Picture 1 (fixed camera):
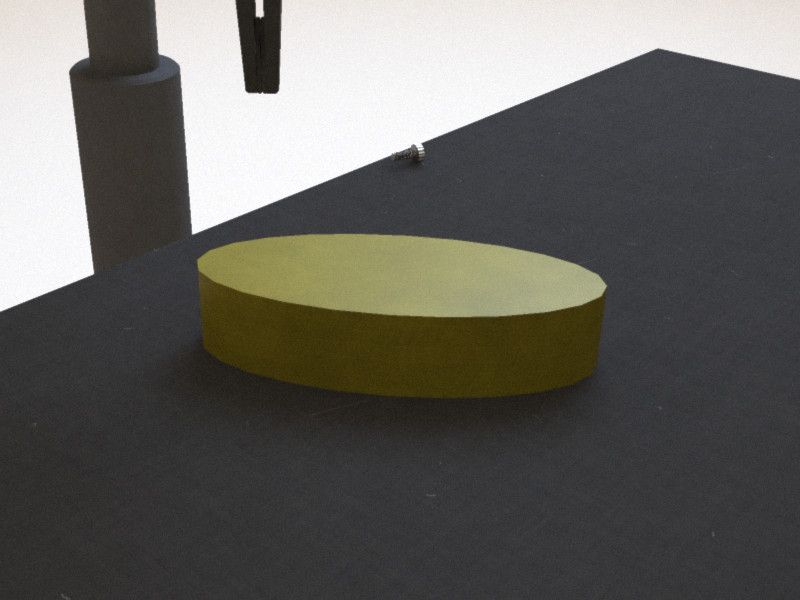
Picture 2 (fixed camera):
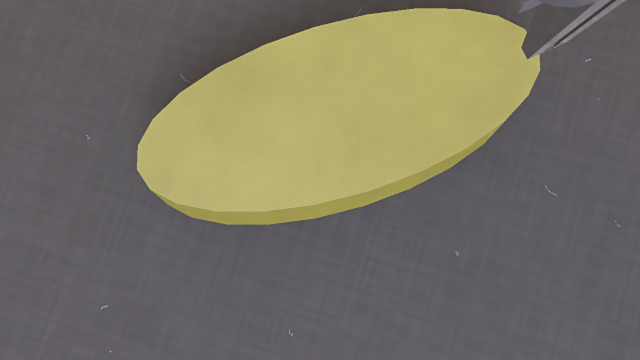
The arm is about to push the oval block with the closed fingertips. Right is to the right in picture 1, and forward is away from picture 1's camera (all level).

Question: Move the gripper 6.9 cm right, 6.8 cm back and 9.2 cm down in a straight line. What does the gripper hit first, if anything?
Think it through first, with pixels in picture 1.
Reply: Path of the gripper's tip: (262, 92) to (401, 333)
Height above the table: 12.5 cm to 3.3 cm
After 11.8 cm, a finger hits the oval block at (386, 307).
Answer: The oval block
